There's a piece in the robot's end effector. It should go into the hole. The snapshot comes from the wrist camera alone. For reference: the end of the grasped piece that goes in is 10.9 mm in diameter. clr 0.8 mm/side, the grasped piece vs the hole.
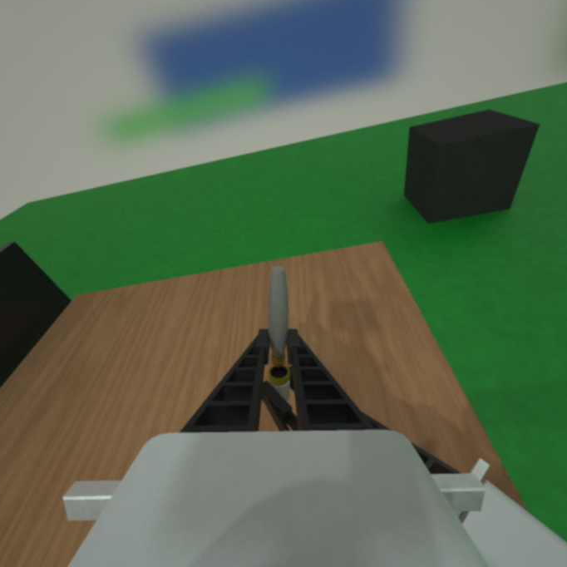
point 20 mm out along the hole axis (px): (278, 351)
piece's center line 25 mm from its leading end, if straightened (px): (277, 335)
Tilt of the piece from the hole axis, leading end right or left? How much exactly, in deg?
1° left
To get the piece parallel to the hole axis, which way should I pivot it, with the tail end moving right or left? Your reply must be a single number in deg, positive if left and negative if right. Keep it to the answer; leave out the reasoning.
1
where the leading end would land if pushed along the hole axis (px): (278, 367)
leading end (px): (278, 362)
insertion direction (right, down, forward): [0.00, 0.87, 0.50]
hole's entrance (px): (278, 371)
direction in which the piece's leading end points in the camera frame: [-0.01, 0.87, 0.50]
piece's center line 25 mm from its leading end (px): (278, 335)
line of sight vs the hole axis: 45°
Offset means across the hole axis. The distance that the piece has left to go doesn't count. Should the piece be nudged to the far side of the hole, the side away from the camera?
No
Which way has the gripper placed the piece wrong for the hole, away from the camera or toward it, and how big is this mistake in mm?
Away from the camera, 4.0 mm.
